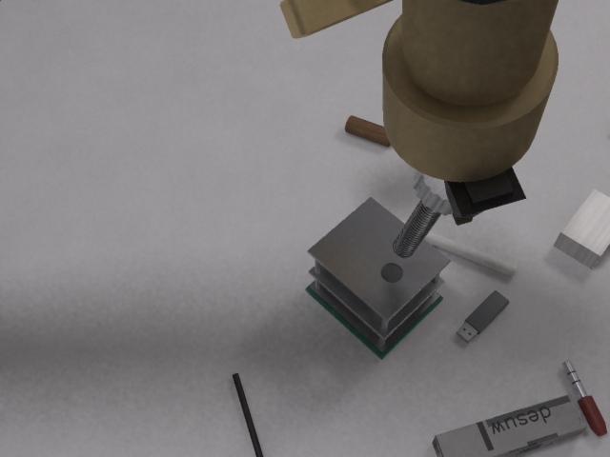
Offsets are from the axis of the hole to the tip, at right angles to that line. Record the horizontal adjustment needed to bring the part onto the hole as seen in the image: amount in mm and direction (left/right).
5 mm left

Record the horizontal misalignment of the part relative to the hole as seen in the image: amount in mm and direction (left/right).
5 mm right

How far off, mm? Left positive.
-5 mm

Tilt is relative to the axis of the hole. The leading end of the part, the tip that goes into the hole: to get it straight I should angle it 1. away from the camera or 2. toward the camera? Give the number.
2

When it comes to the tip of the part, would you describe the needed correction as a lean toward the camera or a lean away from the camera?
Toward

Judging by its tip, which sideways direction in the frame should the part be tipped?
Right

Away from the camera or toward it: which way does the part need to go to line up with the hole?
toward
